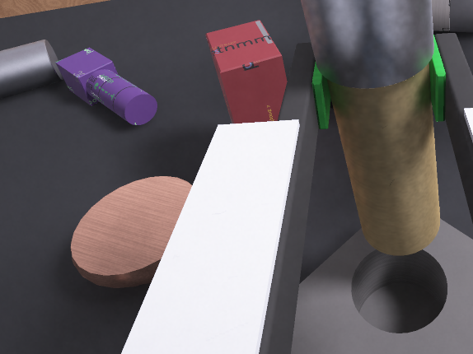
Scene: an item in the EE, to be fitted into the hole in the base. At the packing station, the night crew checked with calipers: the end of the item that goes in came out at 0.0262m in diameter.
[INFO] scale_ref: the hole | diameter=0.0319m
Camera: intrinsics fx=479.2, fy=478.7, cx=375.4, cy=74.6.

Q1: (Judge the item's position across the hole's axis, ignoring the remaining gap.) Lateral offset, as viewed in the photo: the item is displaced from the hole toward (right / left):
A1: Right
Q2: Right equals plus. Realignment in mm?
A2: -1.5 mm
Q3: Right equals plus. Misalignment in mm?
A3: 1.5 mm
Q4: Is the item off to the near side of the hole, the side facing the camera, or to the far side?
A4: far
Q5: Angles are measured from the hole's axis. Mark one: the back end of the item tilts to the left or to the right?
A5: left
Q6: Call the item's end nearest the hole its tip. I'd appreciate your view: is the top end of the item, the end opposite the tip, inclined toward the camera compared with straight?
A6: Yes
